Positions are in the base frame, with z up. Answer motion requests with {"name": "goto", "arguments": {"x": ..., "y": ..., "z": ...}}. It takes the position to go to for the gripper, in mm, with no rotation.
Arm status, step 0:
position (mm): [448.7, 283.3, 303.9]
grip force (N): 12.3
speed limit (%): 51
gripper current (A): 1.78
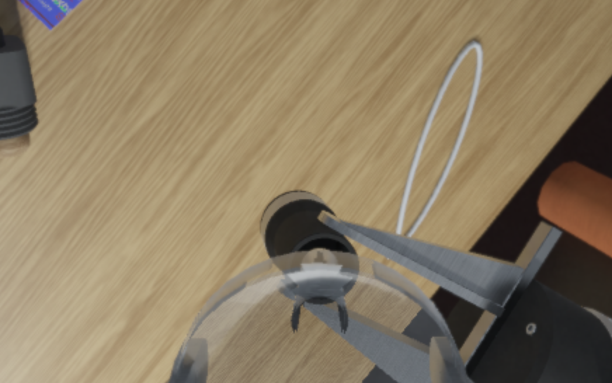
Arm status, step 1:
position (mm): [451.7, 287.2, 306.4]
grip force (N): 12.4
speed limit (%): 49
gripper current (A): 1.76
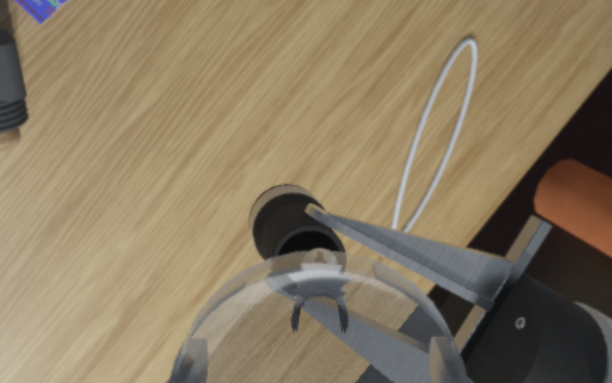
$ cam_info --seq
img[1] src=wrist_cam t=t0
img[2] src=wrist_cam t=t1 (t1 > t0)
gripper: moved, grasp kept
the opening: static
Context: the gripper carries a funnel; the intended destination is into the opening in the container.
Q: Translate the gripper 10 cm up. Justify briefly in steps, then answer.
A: Now at [451.7, 287.2, 306.4]
Move by [0.0, 0.0, 100.0]
x: 451.7 + 0.0 = 451.7
y: 287.2 + 0.0 = 287.2
z: 306.4 + 100.0 = 406.4
Answer: {"name": "goto", "arguments": {"x": 451.7, "y": 287.2, "z": 406.4}}

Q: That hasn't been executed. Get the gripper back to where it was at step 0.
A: {"name": "goto", "arguments": {"x": 448.7, "y": 283.3, "z": 303.9}}
